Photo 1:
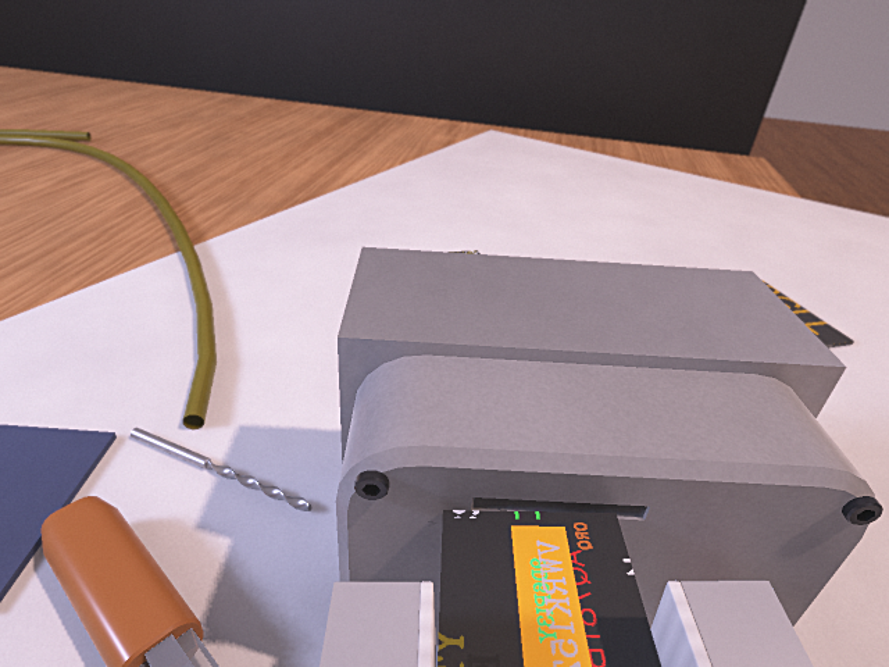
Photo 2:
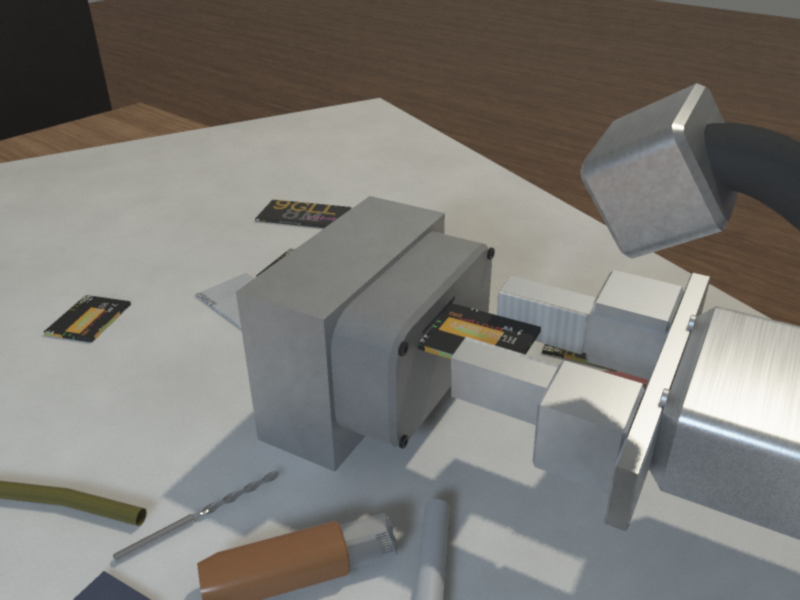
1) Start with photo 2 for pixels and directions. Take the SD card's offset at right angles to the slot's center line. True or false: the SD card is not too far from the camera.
True
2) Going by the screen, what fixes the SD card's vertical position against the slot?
Bring it higher
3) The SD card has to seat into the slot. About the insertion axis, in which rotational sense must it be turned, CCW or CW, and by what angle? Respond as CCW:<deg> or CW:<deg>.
CW:5
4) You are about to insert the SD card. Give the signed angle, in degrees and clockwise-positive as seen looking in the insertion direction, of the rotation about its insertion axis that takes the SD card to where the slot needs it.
+5°
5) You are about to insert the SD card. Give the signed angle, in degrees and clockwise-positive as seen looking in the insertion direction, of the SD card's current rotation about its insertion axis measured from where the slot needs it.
-5°
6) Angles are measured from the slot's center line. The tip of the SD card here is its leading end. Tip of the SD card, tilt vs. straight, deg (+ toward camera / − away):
-3°
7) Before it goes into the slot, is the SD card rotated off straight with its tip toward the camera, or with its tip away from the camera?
It's rotated with its tip away from the camera.
